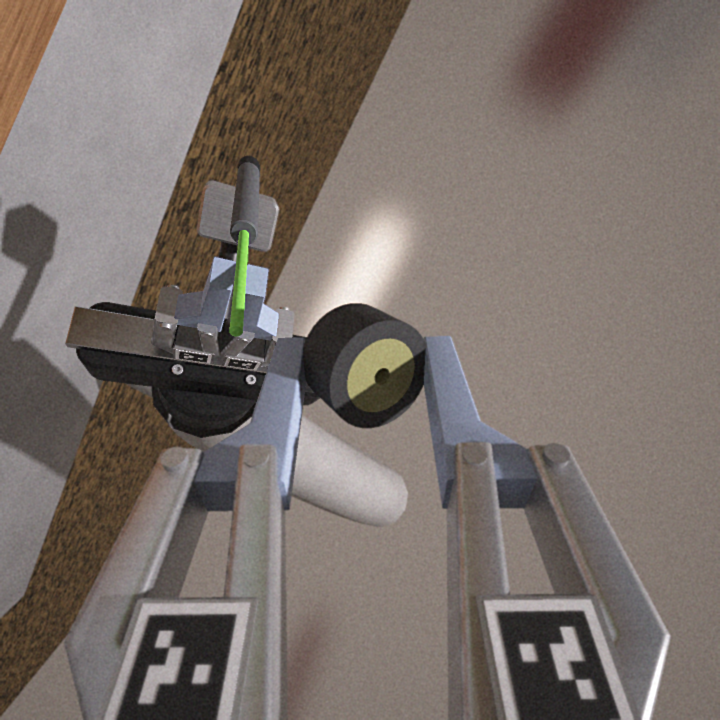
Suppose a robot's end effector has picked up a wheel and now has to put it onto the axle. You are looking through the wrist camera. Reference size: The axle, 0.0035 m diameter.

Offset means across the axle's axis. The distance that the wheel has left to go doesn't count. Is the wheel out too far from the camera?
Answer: Yes

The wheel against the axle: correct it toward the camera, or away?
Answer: toward the camera

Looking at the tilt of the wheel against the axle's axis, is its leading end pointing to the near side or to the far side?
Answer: far side

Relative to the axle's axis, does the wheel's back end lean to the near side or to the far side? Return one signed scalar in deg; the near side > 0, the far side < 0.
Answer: +18

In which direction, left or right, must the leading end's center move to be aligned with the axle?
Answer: left

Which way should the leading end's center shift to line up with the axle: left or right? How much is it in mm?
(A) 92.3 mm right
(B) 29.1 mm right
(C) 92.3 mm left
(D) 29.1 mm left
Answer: D

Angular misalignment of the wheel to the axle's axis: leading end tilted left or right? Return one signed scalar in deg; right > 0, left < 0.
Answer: -21

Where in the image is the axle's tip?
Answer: [236, 333]

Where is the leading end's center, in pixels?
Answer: [348, 352]

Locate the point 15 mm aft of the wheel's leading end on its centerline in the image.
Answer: [378, 373]

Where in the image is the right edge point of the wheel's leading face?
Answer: [391, 343]

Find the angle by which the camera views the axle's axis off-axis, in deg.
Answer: 38°

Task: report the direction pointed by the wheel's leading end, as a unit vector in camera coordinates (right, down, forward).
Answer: [-0.50, -0.35, 0.79]

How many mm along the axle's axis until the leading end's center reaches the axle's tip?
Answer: 9.4 mm

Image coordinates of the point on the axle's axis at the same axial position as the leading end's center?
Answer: [234, 355]

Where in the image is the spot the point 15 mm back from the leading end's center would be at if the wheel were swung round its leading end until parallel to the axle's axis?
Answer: [356, 392]

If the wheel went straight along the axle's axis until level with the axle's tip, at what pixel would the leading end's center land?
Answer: [343, 330]
